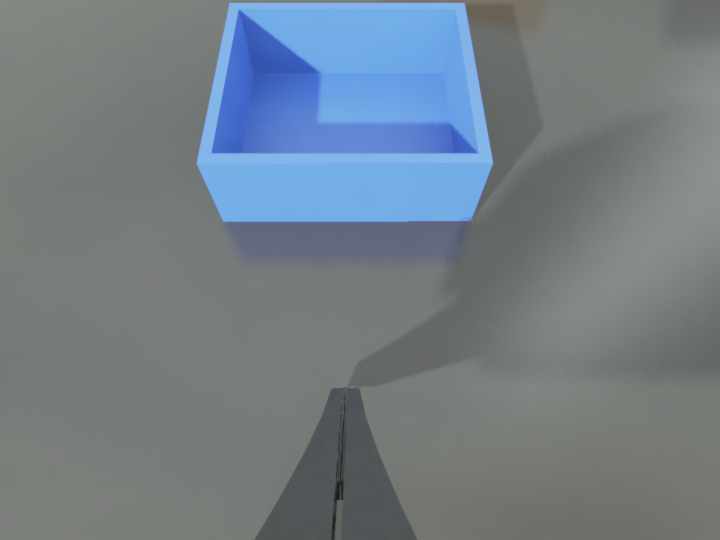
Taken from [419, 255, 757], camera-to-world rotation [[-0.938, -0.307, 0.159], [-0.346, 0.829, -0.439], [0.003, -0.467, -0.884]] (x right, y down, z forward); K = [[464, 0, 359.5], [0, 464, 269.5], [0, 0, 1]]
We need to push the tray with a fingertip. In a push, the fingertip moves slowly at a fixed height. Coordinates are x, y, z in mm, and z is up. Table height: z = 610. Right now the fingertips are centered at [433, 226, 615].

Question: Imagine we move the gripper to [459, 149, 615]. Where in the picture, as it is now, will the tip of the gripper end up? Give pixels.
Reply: [356, 181]

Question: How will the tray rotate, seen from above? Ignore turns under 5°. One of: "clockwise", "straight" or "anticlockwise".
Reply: straight
